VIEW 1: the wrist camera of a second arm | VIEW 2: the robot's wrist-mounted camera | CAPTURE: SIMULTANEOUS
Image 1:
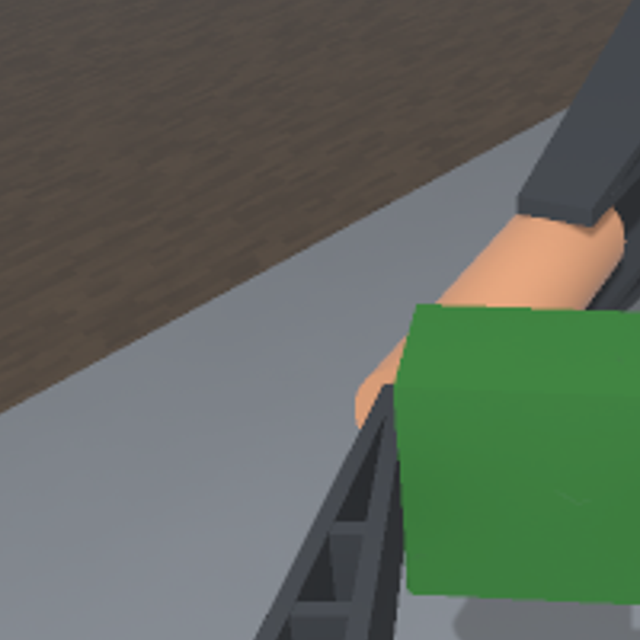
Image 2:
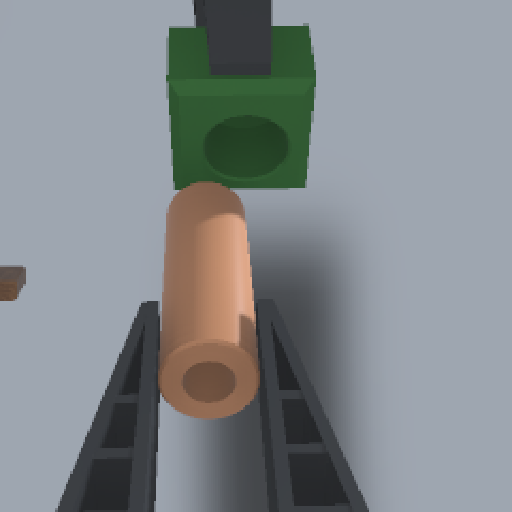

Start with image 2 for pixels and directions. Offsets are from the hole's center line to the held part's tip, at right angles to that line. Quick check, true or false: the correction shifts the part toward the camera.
True

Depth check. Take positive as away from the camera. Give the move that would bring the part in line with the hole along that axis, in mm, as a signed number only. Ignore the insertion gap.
-14.5

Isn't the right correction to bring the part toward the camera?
Yes

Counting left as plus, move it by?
-8.1 mm

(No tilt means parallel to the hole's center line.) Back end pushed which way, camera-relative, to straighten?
Away from the camera.
